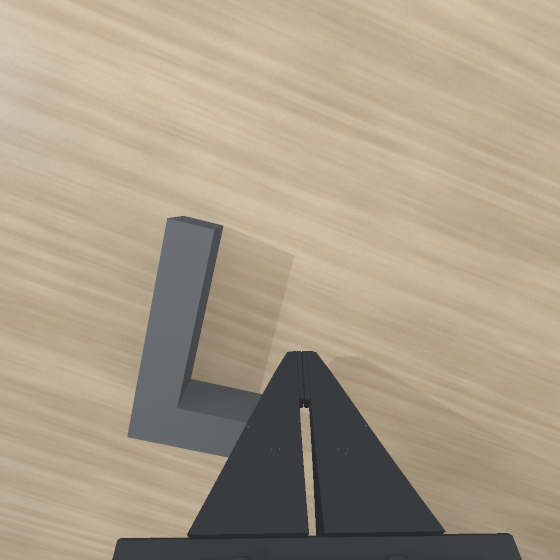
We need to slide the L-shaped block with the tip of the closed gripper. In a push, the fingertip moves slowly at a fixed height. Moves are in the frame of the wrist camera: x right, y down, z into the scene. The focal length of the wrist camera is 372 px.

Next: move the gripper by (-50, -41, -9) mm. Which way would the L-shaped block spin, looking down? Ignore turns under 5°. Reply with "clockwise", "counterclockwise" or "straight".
counterclockwise

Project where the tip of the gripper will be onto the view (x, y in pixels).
(153, 237)

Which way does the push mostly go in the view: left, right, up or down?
left

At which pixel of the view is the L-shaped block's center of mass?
(189, 354)

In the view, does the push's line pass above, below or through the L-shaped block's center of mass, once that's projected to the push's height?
Above it
